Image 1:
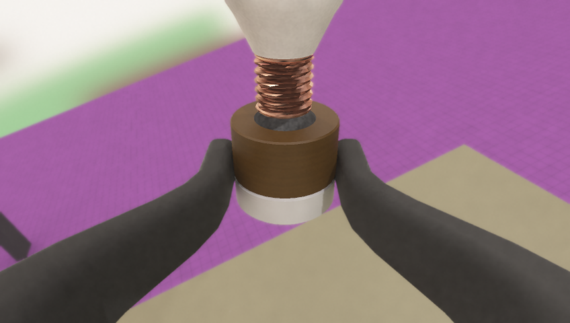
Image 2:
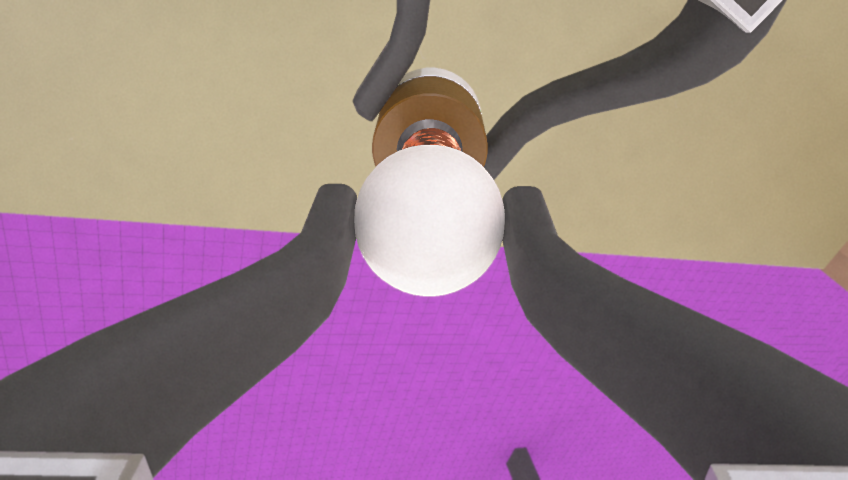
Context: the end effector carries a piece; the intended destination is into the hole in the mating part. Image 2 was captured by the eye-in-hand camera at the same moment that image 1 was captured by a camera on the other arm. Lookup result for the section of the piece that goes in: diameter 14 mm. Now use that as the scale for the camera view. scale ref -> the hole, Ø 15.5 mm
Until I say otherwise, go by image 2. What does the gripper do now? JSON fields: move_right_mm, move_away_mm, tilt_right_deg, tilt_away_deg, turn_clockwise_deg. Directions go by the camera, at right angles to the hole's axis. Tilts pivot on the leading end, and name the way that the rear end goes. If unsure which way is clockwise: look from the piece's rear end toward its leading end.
{"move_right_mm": -0.4, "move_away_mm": 0.1, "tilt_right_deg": 0, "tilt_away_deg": 0, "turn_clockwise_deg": 0}

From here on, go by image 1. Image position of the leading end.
(283, 108)

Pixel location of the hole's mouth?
(284, 117)

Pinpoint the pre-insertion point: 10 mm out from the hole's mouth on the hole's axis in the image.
(284, 78)

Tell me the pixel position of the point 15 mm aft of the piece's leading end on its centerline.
(283, 46)

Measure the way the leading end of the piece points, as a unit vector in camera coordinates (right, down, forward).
[0.00, 0.86, 0.51]

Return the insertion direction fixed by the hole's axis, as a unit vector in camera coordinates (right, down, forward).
[0.00, 0.85, 0.52]

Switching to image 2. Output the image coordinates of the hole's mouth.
(429, 151)

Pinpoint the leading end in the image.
(431, 155)

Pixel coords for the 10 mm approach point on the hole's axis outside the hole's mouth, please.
(429, 168)

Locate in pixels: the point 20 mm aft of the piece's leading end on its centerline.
(430, 194)

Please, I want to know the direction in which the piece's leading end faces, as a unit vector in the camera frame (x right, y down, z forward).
[0.02, -0.52, 0.85]

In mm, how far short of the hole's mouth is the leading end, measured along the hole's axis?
2.5 mm

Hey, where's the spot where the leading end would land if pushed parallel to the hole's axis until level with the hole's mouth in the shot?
(431, 151)

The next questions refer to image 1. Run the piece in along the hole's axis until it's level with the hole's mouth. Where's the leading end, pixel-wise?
(283, 117)

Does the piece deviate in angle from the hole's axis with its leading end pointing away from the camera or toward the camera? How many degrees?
0°
